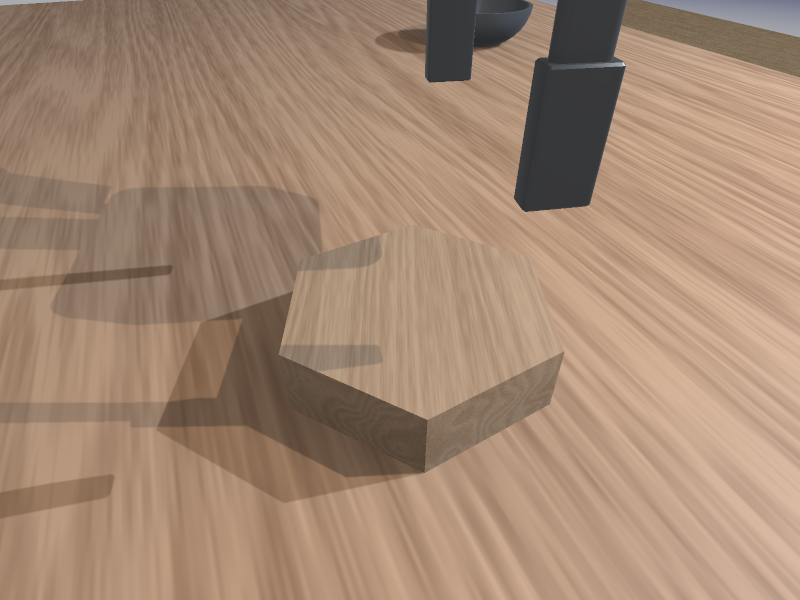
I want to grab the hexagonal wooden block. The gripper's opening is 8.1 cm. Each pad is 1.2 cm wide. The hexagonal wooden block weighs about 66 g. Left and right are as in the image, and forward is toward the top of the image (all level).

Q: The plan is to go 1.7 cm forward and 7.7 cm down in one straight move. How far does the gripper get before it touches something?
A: About 4.8 cm
